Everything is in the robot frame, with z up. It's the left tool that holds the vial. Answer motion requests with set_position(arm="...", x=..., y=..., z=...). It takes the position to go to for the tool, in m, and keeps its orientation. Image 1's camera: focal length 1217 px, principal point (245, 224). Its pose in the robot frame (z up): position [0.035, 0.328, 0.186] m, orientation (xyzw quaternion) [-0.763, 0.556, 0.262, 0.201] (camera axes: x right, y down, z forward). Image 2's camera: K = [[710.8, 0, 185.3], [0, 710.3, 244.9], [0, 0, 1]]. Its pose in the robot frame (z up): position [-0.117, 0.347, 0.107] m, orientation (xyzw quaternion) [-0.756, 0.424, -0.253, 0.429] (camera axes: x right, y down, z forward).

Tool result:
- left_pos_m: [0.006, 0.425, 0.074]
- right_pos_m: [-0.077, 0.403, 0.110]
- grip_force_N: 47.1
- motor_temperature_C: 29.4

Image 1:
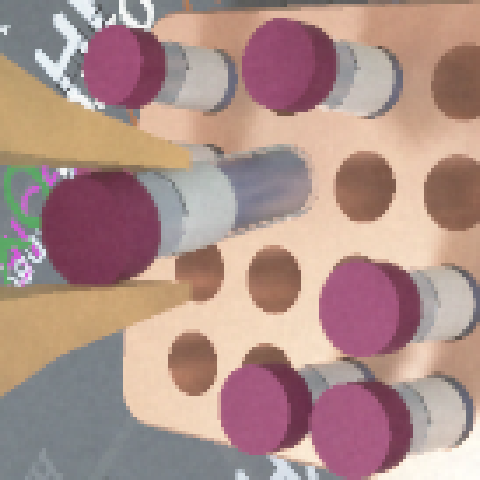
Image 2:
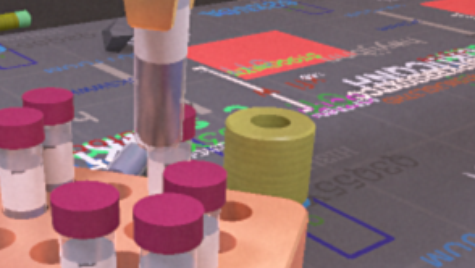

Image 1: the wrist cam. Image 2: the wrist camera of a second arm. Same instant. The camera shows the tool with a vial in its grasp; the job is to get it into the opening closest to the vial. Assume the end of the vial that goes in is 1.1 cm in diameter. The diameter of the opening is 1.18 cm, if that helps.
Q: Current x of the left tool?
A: 0.006
